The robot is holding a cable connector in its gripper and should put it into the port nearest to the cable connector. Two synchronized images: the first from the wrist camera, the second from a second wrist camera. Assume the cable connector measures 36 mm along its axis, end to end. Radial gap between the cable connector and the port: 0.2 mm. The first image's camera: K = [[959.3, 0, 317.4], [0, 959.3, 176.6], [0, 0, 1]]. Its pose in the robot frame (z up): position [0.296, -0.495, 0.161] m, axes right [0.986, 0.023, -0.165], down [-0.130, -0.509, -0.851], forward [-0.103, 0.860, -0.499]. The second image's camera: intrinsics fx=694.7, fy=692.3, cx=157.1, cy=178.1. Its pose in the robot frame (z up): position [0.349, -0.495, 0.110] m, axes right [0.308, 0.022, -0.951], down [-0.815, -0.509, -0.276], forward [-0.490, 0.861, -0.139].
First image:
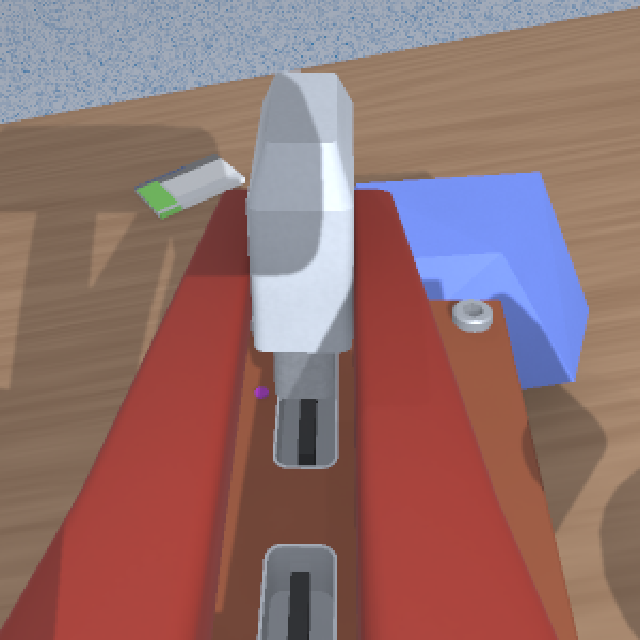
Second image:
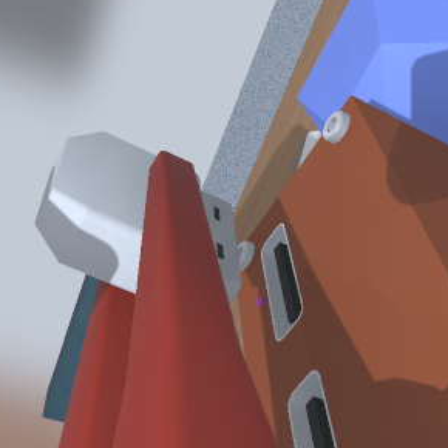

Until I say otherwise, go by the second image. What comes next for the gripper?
It's lined up and straight, so push it straight in.
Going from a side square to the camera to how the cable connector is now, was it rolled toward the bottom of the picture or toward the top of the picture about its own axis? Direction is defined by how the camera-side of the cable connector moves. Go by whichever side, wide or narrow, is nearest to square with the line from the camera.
Down
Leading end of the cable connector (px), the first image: (307, 332)
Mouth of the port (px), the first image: (308, 394)
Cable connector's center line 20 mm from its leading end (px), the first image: (305, 212)
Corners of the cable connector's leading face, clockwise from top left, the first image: (285, 274), (335, 274), (333, 401), (274, 400)
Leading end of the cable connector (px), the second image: (227, 254)
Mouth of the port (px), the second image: (280, 277)
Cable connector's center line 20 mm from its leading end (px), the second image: (131, 213)
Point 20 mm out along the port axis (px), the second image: (188, 237)
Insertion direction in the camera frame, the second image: [0.89, 0.40, 0.21]
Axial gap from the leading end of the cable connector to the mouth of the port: 11.7 mm
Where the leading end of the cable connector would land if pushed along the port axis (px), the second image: (280, 277)
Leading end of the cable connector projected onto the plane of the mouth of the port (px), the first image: (308, 394)
